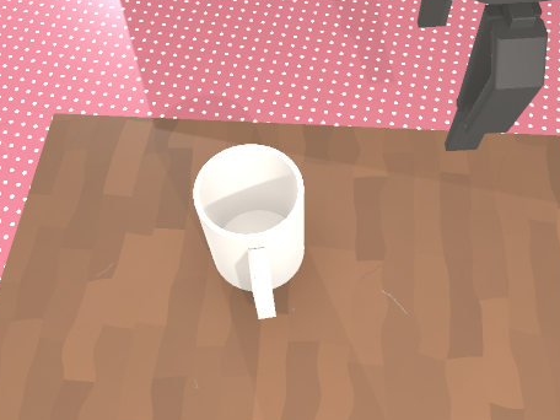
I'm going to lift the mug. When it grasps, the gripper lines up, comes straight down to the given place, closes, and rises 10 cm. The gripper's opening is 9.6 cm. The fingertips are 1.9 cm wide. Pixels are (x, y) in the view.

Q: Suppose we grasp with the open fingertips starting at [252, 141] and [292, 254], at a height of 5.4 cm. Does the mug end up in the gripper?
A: Yes.
